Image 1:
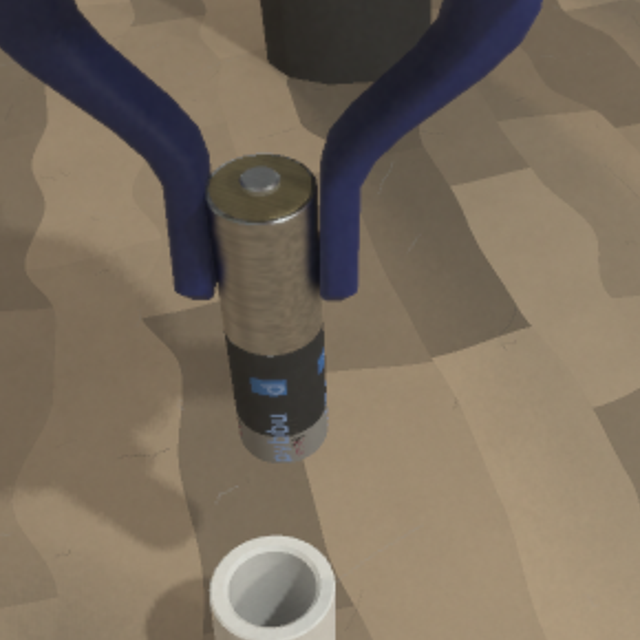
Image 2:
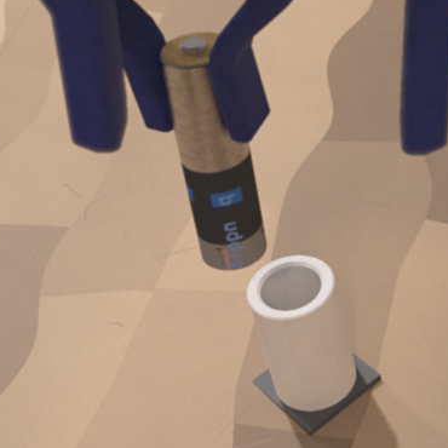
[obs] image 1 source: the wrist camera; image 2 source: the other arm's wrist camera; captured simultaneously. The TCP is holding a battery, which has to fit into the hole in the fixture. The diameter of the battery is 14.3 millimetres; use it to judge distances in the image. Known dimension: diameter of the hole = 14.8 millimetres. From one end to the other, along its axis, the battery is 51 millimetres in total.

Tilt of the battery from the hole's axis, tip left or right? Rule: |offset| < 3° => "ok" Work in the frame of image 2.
Left
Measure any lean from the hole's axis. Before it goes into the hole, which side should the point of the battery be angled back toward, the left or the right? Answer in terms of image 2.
It should be angled back toward the right.
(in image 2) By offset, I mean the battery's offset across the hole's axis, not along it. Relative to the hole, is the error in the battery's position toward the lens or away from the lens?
Toward the lens
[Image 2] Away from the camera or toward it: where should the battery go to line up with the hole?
Away from it
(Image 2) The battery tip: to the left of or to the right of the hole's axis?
Left
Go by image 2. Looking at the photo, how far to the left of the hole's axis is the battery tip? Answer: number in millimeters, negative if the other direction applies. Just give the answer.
+9.8
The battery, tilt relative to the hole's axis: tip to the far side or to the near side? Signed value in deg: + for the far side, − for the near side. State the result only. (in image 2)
-4
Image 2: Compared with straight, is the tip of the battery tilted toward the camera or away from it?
The tip is tilted 4° toward the camera.
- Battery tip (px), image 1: (284, 428)
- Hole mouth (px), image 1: (272, 585)
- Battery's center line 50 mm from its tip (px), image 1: (260, 185)
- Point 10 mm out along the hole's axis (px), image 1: (269, 549)
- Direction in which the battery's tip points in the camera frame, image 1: [-0.01, 0.70, 0.72]
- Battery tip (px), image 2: (234, 250)
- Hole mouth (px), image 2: (290, 285)
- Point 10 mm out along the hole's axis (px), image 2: (282, 255)
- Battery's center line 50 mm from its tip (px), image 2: (194, 48)
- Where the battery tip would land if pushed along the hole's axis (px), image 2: (257, 325)
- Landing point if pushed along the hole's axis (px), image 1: (288, 520)
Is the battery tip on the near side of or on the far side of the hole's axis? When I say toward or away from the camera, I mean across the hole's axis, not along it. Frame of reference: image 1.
Far side
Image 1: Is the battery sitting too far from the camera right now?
Yes
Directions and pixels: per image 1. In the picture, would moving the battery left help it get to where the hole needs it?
Yes
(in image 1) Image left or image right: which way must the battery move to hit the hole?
Image left
